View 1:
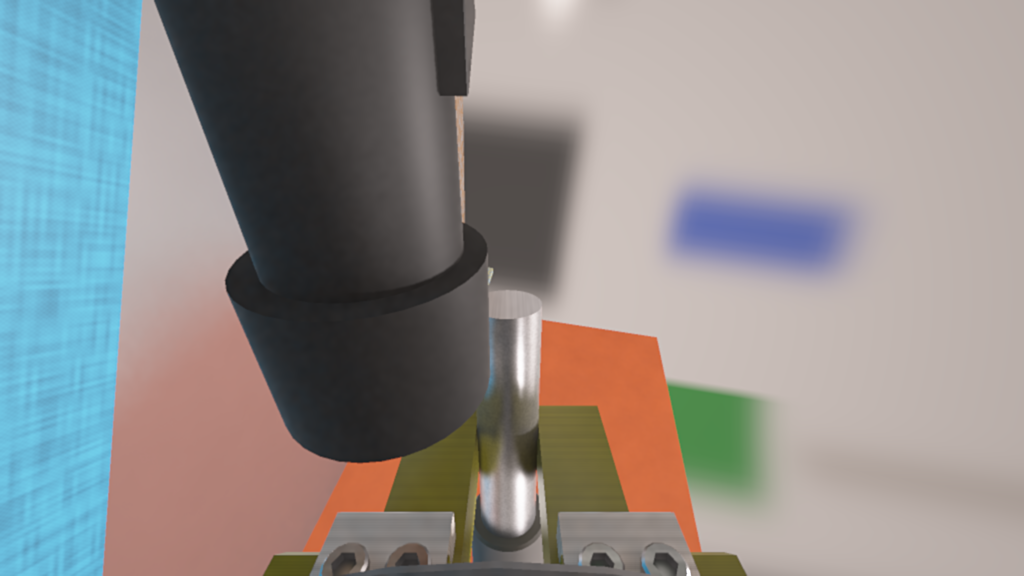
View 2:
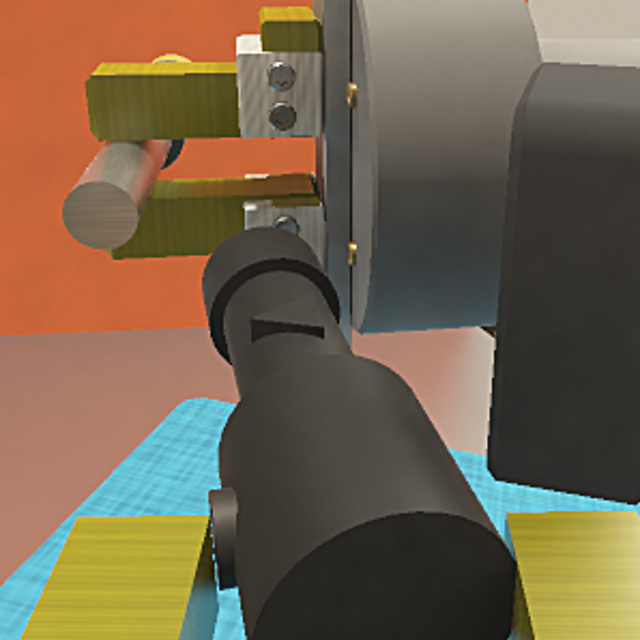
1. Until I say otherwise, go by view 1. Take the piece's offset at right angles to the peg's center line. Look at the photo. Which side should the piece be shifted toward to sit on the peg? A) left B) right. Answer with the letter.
B

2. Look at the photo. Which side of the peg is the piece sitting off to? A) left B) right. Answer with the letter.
A

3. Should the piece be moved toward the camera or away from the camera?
away from the camera

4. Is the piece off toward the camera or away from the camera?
toward the camera

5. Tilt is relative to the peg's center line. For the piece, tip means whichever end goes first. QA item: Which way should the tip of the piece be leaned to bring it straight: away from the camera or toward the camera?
The tip should be leaned 9° toward the camera.

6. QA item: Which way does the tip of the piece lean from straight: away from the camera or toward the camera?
The tip leans 9° away from the camera.

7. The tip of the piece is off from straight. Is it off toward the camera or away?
away
